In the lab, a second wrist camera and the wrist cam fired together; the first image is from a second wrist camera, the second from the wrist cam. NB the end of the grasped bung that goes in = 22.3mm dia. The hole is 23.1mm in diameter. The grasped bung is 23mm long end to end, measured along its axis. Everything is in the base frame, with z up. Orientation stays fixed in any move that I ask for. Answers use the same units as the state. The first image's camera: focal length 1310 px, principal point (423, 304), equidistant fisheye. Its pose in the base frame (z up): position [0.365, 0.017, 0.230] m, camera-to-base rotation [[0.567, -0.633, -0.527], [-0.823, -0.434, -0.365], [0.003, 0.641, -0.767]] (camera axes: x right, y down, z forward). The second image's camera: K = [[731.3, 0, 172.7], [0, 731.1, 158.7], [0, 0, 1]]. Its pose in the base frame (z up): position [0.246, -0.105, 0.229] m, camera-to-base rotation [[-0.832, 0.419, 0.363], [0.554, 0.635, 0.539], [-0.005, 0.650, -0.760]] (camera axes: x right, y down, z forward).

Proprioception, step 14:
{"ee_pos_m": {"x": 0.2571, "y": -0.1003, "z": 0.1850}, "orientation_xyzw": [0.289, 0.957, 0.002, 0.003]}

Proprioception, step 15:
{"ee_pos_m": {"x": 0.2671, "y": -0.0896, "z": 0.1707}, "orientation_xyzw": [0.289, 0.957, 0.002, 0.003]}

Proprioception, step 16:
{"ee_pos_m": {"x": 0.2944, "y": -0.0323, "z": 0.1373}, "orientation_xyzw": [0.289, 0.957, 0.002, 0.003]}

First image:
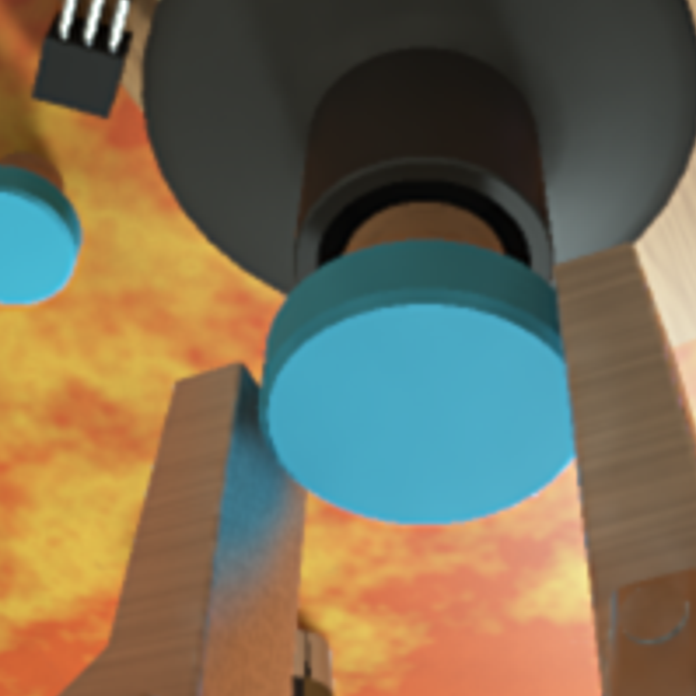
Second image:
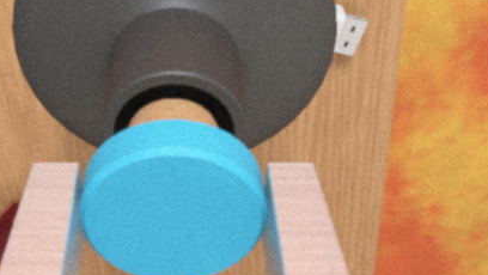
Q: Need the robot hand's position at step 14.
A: {"x": 0.2571, "y": -0.1003, "z": 0.1850}
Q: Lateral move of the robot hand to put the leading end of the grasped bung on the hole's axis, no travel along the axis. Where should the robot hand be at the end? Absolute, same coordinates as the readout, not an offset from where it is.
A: {"x": 0.2941, "y": -0.0324, "z": 0.1373}
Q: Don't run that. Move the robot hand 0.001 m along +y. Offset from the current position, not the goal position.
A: {"x": 0.0000, "y": 0.0010, "z": 0.0000}
